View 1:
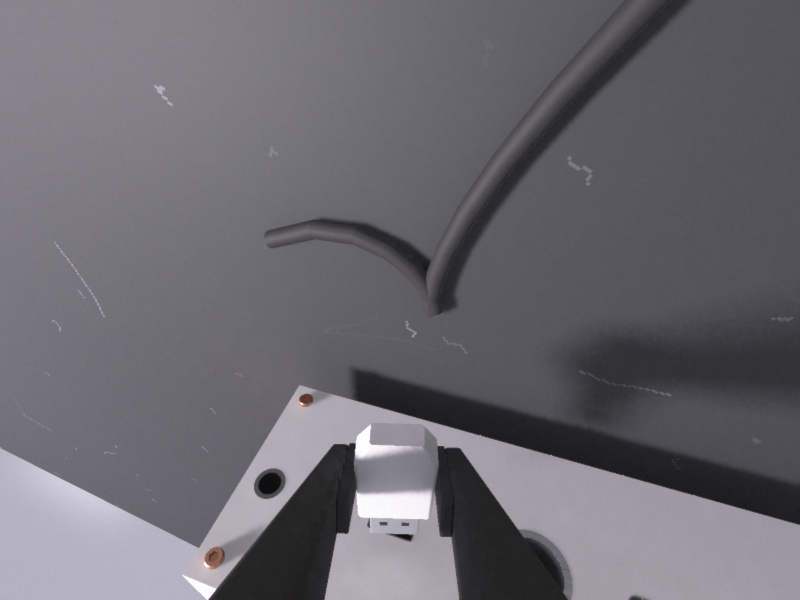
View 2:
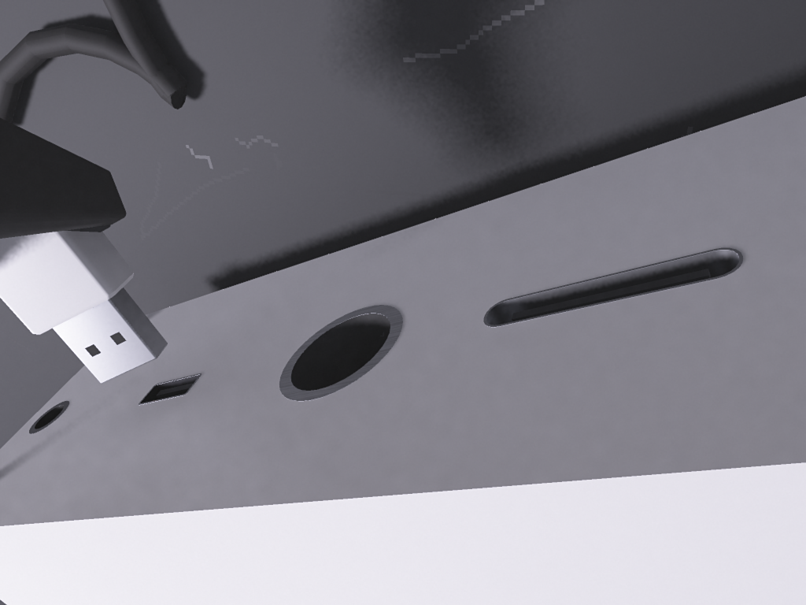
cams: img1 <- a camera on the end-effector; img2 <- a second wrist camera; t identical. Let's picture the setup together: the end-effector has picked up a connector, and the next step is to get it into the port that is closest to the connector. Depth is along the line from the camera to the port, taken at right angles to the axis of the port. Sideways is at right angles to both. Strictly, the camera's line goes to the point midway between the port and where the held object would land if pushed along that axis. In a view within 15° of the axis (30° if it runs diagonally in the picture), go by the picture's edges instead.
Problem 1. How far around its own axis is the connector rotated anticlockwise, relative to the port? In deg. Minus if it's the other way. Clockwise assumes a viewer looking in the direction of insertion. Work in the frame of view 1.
16

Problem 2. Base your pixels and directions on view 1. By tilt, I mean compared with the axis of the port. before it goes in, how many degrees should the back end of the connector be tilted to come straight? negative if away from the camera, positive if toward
+3°

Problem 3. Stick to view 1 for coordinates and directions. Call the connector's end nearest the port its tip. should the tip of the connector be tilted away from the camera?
yes

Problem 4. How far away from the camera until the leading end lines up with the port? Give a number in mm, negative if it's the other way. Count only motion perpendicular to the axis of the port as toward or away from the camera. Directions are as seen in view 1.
3.0

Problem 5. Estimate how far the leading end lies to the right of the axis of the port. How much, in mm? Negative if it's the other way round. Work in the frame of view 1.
0.7

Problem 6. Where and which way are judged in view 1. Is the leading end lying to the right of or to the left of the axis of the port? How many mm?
0.7 mm right
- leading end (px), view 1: (394, 524)
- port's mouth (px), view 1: (391, 524)
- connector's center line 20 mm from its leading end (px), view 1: (395, 485)
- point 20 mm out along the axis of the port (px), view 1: (393, 491)
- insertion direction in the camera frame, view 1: [-0.03, 0.76, 0.65]
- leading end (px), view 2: (135, 364)
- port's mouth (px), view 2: (169, 389)
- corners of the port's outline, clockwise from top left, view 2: (155, 385), (201, 374), (185, 393), (139, 404)
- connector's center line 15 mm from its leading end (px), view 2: (73, 290)
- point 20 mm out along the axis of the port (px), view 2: (91, 299)
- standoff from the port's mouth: 8.1 mm
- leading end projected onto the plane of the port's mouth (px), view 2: (166, 399)
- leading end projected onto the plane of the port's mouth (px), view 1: (393, 536)

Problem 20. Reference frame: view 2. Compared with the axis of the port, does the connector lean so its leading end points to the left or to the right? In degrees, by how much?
1° left

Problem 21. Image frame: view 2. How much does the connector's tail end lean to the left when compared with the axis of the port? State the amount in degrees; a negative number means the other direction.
-1
